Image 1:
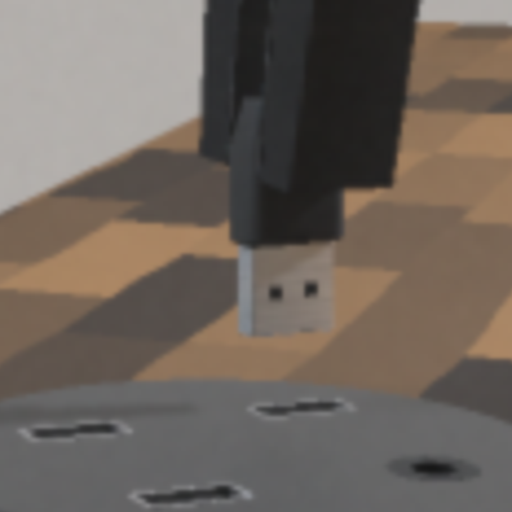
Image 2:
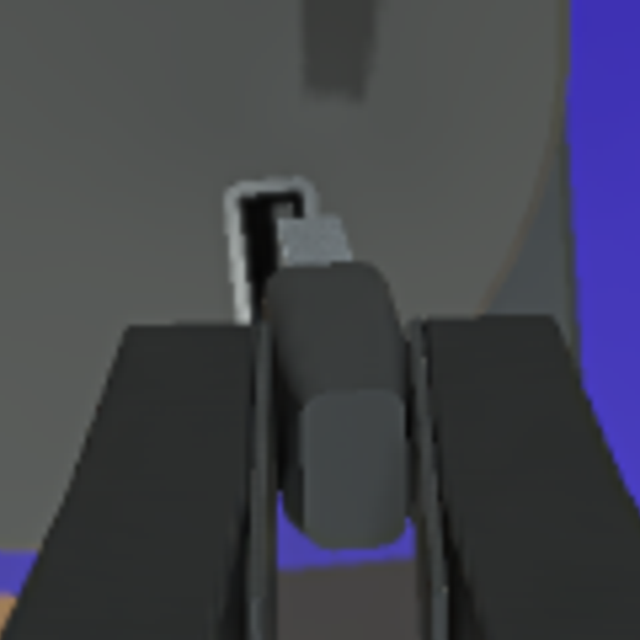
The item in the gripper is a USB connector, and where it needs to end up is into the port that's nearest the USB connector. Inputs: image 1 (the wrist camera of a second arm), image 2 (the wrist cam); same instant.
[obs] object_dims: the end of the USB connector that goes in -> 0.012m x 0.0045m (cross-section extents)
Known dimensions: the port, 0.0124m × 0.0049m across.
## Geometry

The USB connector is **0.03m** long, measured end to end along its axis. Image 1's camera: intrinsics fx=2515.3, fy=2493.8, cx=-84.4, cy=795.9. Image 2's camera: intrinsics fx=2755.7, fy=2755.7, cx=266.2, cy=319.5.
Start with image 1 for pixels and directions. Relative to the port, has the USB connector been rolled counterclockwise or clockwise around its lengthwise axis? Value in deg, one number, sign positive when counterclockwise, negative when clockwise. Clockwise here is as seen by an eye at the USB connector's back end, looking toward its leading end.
-4
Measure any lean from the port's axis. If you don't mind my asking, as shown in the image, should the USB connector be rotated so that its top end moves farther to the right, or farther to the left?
Its top end should move 3° farther to the right.
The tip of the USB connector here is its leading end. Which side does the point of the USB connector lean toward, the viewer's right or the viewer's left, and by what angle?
The viewer's right, 3°
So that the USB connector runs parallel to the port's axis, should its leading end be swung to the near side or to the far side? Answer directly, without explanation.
Far side
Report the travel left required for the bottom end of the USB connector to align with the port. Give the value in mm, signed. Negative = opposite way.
-2.8
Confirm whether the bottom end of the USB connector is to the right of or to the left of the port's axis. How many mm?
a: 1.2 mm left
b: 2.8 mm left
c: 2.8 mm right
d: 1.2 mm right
b
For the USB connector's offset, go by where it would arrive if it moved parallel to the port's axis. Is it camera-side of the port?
No.
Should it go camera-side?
Yes.
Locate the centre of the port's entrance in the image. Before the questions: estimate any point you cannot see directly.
(301, 408)
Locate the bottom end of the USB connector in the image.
(285, 331)
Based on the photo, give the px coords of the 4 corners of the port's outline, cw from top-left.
(252, 408), (332, 400), (351, 408), (270, 417)
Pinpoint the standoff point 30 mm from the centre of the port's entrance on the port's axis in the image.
(316, 183)
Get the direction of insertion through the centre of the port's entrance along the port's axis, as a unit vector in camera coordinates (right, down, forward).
[0.00, 0.92, 0.39]
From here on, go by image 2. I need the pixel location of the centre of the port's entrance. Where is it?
(277, 268)
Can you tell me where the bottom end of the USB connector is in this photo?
(311, 294)
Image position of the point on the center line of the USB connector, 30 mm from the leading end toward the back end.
(354, 468)
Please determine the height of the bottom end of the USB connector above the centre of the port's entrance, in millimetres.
10.1 mm
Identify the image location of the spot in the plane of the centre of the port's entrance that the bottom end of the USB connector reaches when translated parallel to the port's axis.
(307, 242)
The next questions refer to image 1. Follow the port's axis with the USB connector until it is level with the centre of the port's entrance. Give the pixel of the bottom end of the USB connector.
(280, 405)
